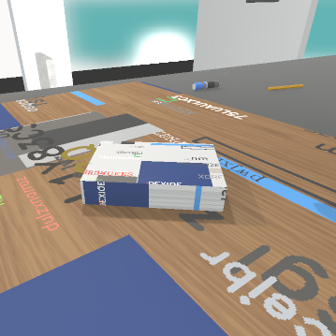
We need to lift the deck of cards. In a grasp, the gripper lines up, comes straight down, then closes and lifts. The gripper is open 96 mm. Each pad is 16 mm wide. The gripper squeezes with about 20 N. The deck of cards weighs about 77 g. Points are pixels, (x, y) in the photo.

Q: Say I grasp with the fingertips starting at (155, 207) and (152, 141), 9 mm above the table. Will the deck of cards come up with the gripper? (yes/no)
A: yes
